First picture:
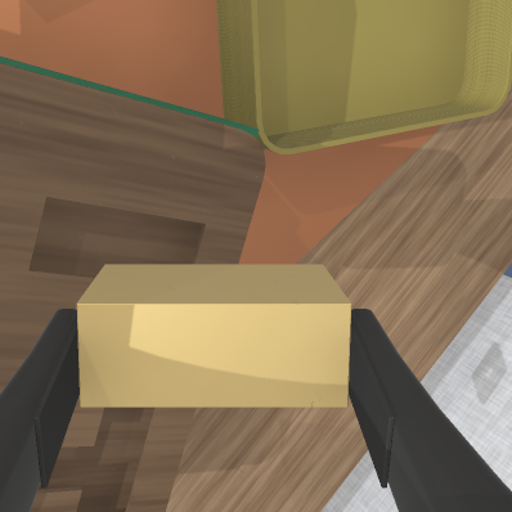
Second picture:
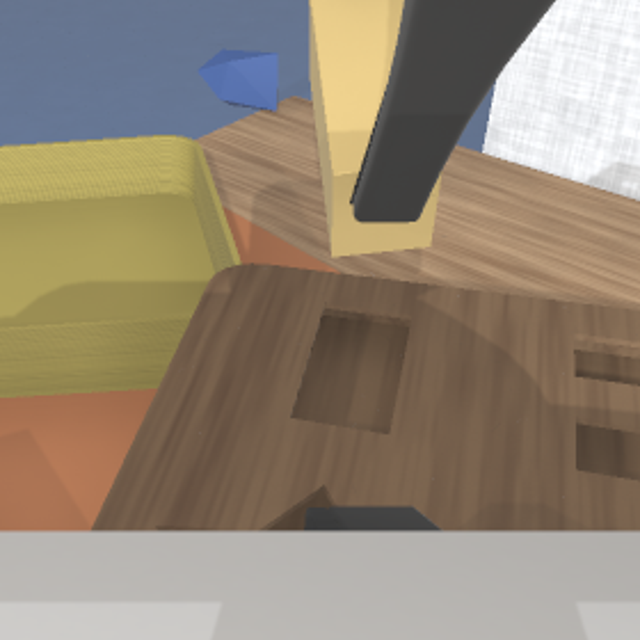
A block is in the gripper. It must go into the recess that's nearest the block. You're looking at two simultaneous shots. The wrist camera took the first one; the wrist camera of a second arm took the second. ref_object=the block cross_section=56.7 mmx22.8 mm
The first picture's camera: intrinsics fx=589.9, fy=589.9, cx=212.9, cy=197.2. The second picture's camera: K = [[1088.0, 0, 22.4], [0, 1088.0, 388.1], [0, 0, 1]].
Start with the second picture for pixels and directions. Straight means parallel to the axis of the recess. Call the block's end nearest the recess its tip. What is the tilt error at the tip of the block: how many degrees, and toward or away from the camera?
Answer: 28° away from the camera
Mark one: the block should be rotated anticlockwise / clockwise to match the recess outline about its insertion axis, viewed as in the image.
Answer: clockwise
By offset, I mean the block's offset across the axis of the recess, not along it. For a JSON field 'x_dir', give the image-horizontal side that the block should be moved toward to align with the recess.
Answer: right
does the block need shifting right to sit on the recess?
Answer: yes
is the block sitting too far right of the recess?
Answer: no
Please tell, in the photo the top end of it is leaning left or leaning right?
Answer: left
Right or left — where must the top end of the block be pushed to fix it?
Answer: It must be pushed to the right.
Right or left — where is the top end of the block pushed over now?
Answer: It is pushed over to the left.
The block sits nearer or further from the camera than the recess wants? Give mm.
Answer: Further, 5 mm.
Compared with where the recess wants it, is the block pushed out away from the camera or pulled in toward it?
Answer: Pushed out
